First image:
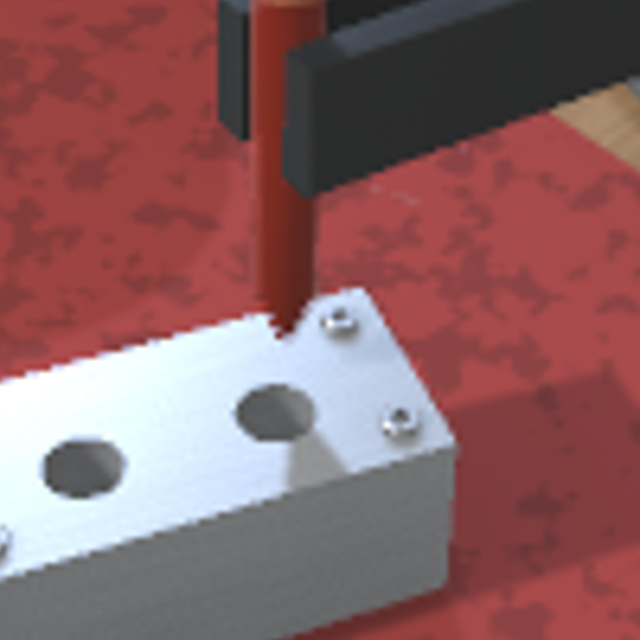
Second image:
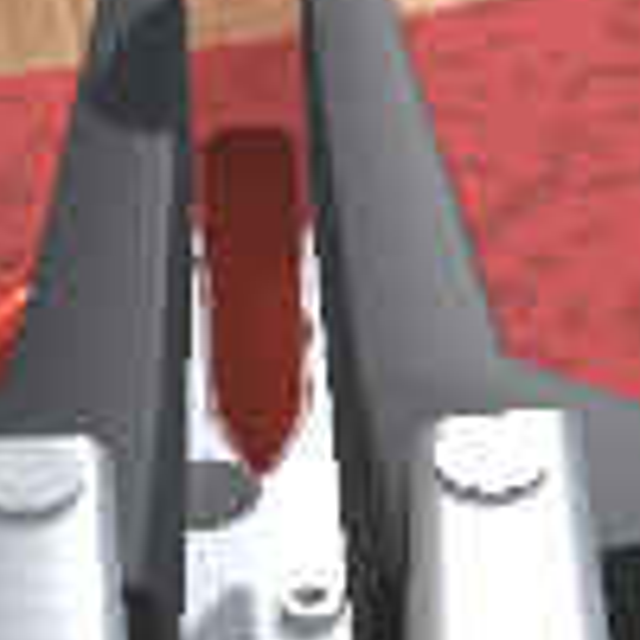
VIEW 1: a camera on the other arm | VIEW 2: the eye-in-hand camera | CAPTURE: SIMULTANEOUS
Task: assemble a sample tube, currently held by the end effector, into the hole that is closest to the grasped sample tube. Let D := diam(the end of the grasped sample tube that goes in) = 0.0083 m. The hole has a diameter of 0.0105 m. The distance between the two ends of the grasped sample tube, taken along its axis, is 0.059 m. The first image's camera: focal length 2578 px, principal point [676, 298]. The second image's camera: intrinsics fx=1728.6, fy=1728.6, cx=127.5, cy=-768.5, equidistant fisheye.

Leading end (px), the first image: [285, 337]
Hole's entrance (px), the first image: [275, 413]
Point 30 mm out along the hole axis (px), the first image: [277, 240]
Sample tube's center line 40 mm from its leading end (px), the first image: [289, 80]
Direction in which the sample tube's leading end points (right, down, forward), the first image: [-0.11, 0.78, 0.62]
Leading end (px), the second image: [261, 474]
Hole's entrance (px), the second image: [199, 494]
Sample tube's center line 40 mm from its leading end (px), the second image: [245, 66]
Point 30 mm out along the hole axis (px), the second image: [159, 213]
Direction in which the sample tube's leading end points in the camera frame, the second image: [0.06, 1.00, 0.01]
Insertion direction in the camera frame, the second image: [0.12, 0.99, -0.04]
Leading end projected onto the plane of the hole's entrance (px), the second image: [267, 527]
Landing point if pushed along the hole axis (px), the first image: [285, 370]
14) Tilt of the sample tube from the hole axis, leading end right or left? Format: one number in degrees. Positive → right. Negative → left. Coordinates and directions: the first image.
0
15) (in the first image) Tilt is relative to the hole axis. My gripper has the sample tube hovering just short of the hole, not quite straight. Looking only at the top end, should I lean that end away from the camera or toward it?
Toward the camera.
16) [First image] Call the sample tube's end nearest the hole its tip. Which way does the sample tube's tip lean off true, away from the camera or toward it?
Toward
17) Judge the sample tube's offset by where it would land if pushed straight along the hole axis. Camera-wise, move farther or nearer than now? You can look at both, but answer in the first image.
Nearer
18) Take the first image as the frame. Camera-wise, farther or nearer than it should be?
Farther
